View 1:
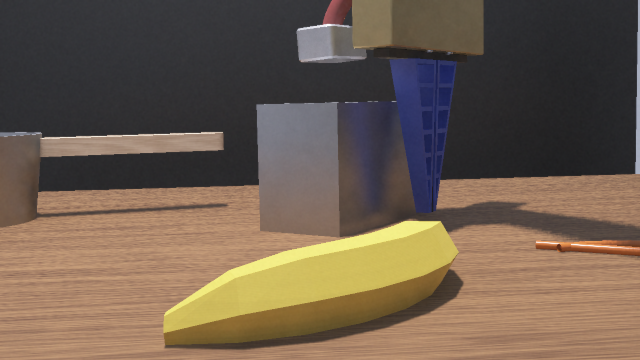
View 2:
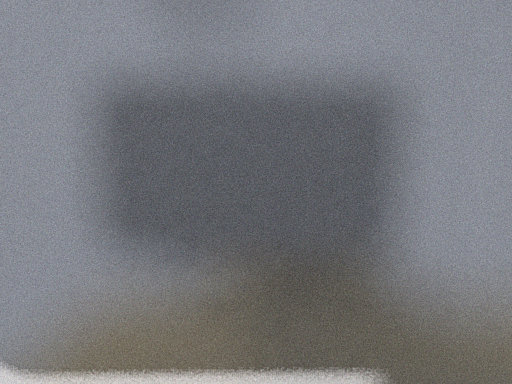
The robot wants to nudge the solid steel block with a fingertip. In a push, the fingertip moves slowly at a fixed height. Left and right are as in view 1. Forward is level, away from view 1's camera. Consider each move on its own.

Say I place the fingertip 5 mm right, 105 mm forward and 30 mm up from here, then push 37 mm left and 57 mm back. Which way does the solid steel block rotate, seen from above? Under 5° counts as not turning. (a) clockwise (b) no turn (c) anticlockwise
b

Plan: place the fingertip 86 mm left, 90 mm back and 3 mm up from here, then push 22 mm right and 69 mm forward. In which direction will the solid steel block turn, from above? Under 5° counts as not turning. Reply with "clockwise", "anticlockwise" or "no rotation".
no rotation

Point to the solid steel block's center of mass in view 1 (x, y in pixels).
(347, 162)

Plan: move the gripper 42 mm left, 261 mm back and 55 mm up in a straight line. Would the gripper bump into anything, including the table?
No.

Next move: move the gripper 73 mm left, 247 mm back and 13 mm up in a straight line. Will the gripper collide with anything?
Yes

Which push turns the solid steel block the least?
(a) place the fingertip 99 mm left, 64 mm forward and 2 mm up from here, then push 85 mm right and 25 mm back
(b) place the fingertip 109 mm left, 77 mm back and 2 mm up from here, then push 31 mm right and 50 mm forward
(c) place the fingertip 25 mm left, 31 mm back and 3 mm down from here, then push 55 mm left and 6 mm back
(b)

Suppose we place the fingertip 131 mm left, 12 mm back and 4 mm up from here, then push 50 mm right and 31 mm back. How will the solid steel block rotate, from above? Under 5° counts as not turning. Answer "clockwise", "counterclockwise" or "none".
counterclockwise

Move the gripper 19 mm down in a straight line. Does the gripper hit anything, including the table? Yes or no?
Yes

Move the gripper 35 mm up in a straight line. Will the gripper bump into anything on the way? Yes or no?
No

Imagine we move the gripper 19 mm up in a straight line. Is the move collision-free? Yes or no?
Yes

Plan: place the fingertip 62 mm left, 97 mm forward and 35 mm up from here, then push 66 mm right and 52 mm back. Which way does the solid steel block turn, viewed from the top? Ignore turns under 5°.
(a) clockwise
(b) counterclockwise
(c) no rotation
a

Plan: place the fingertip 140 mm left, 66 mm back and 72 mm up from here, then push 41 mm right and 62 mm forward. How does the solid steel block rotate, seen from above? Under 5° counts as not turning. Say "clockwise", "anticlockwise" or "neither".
clockwise

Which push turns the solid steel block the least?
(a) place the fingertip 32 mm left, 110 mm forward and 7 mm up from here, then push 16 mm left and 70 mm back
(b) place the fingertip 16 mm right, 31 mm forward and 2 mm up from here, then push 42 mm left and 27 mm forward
(a)
